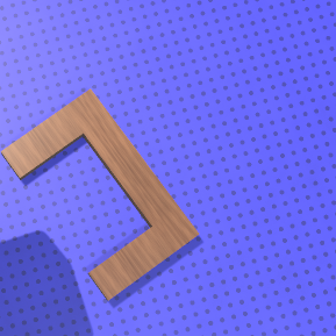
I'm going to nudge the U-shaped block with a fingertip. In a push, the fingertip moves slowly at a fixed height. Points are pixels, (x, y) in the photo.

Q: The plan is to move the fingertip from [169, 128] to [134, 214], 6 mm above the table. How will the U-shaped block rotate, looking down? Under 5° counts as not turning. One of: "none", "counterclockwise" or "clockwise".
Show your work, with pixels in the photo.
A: In the photo, it goes mostly down.
The center of mass is at [109, 185].
The push's line passes right of the center of mass.
Pushing down, right of the center of mass, turns it clockwise.
Answer: clockwise
